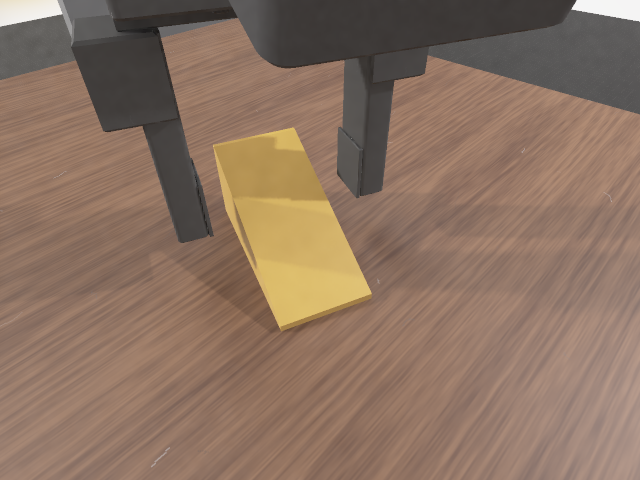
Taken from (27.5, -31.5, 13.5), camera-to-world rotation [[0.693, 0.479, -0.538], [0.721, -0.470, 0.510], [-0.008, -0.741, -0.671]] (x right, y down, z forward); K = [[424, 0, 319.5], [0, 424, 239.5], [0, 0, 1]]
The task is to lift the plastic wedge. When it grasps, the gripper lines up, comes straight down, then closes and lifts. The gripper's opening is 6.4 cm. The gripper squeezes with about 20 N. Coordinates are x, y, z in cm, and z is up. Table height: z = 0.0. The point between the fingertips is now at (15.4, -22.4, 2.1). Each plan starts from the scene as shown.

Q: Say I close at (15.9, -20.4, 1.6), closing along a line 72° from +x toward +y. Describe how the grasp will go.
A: A finger hits the plastic wedge on the way in.

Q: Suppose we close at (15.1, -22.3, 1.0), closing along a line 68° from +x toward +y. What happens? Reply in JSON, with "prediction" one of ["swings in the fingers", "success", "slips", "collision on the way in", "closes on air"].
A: {"prediction": "success"}

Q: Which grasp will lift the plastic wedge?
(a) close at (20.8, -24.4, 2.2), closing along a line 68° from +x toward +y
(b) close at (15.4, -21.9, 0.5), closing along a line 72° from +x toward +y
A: (b)

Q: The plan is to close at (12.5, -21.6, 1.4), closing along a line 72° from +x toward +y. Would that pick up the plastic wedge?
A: Yes

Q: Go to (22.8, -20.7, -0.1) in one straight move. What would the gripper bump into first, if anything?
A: The plastic wedge

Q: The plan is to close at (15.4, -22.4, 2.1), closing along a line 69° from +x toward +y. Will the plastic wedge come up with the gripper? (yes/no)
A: yes

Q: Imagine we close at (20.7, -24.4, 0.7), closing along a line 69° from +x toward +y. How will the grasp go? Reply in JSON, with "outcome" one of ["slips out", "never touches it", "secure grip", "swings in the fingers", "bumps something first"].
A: {"outcome": "never touches it"}

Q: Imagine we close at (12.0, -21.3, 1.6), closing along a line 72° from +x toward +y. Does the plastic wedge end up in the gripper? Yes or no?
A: Yes

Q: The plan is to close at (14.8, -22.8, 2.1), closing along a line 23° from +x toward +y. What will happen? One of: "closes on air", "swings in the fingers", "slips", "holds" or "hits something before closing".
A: slips

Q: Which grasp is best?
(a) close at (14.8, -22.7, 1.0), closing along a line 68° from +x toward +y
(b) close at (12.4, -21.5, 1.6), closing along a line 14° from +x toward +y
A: (a)
